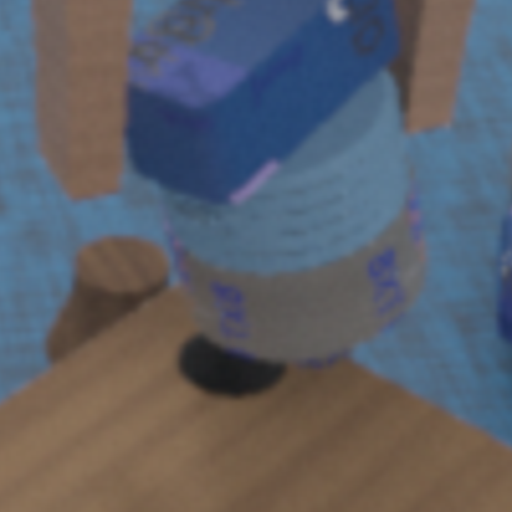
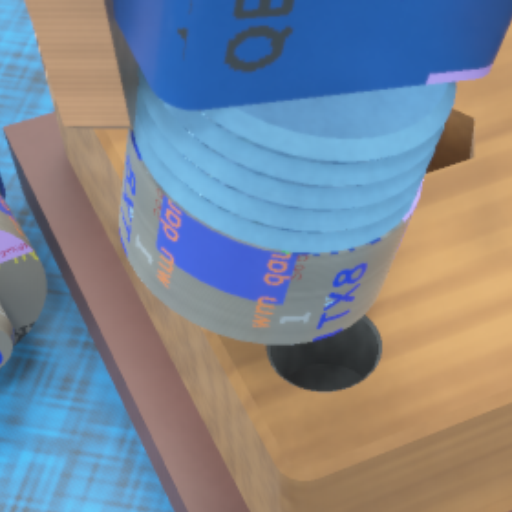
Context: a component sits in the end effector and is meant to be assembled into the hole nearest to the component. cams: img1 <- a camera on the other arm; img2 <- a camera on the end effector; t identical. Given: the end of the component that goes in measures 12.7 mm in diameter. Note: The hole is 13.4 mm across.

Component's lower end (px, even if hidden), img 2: (239, 303)
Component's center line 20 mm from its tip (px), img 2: (271, 179)
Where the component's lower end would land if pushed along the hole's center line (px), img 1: (316, 360)
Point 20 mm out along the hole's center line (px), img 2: (323, 222)
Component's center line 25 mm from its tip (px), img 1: (286, 189)
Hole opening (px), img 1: (231, 361)
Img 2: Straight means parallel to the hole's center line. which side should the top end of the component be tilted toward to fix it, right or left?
left
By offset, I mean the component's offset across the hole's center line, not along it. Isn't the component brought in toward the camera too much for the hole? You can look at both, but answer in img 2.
No
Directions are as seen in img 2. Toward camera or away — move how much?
4.4 mm toward the camera.
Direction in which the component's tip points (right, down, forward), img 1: [0.21, 0.81, 0.55]
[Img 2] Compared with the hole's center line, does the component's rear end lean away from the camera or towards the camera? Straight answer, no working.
Towards
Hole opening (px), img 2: (324, 345)
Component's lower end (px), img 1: (318, 339)
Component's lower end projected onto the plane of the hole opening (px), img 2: (241, 322)
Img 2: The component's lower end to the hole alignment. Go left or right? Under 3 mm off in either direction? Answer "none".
Right
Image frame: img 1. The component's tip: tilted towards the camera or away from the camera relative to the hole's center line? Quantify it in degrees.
6° away
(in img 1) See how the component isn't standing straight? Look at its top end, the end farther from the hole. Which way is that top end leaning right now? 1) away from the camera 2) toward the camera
2
